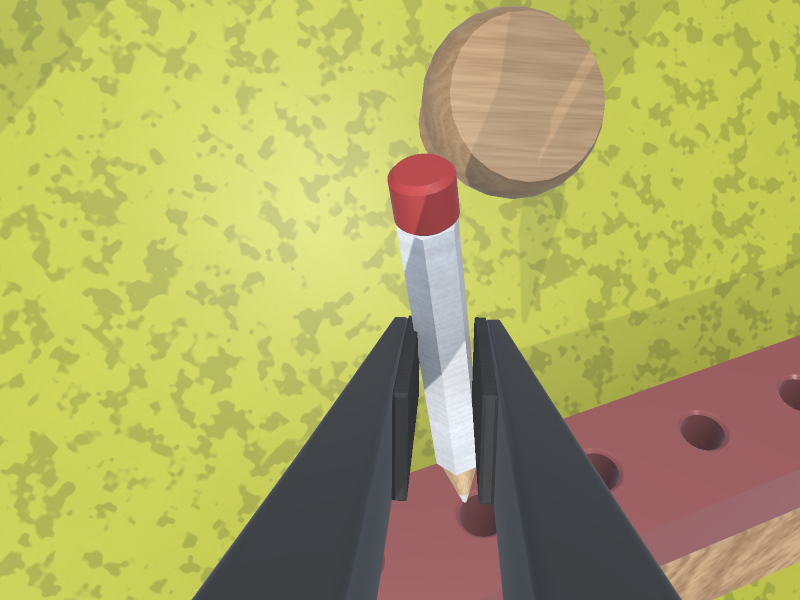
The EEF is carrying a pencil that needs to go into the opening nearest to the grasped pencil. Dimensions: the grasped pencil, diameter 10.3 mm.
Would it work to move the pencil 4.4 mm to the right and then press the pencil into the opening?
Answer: Not yet. Tilt the pencil's tail end 6° to the right, pivoting on its leading end. Then make that move, and push it straight in.
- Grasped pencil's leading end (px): [464, 500]
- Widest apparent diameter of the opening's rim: 47 px
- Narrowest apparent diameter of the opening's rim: 41 px
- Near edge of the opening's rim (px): [480, 534]
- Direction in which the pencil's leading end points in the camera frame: [0.13, 0.71, 0.69]
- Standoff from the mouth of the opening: 5.7 mm
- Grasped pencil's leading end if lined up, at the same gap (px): [483, 501]
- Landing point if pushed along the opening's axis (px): [463, 512]
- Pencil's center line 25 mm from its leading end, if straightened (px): [468, 439]
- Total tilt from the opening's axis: 6°
